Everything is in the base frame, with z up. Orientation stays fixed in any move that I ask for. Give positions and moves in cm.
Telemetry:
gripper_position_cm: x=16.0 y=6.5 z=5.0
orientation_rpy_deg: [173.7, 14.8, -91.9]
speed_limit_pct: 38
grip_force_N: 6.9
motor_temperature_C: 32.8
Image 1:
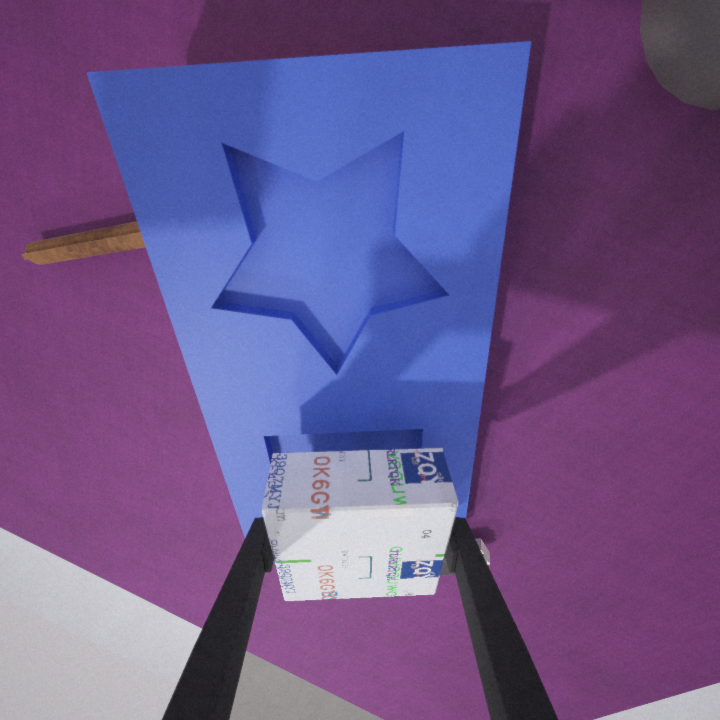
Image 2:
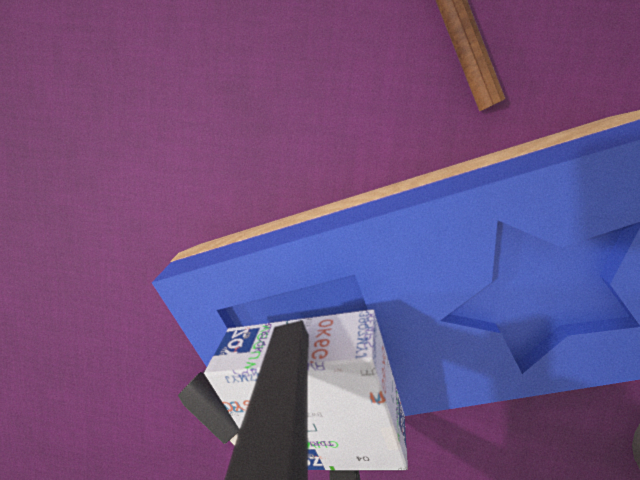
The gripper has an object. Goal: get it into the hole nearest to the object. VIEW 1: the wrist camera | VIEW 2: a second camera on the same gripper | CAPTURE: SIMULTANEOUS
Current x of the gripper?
16.0 cm

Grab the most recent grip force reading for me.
6.9 N
